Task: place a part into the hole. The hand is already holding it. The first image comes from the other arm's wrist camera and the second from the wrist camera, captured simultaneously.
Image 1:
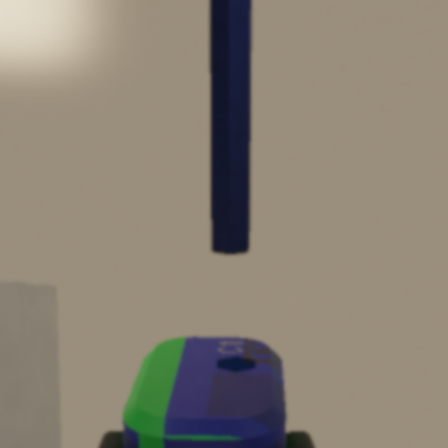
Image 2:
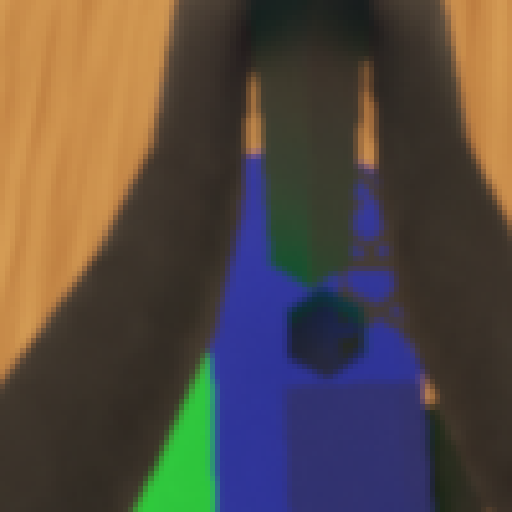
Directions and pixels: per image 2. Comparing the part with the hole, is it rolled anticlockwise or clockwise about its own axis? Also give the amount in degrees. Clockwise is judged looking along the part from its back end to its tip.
2.5° clockwise
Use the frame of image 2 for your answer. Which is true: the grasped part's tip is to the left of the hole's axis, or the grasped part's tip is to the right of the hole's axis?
left
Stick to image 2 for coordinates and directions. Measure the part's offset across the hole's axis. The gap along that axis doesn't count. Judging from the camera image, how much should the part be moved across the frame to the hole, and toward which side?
1.1 mm toward the right
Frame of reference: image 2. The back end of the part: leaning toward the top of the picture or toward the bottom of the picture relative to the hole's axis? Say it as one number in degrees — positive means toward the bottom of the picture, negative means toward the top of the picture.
0.0
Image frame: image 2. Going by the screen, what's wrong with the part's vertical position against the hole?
It's high
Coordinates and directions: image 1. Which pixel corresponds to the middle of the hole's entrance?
x=236, y=364
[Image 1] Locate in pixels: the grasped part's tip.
x=230, y=251
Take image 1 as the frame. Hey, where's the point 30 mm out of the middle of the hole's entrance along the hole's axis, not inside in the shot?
x=237, y=152
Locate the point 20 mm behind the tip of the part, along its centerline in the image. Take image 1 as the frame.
x=230, y=105
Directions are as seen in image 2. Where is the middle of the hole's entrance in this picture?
x=325, y=332
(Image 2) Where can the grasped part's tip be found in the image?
x=310, y=242
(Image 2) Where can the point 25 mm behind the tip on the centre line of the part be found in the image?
x=310, y=153
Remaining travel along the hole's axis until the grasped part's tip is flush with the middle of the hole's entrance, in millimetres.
15.9 mm
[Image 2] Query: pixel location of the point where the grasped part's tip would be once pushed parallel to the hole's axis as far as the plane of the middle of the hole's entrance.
x=310, y=287
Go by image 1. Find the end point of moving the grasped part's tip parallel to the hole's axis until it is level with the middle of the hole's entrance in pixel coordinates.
x=230, y=356
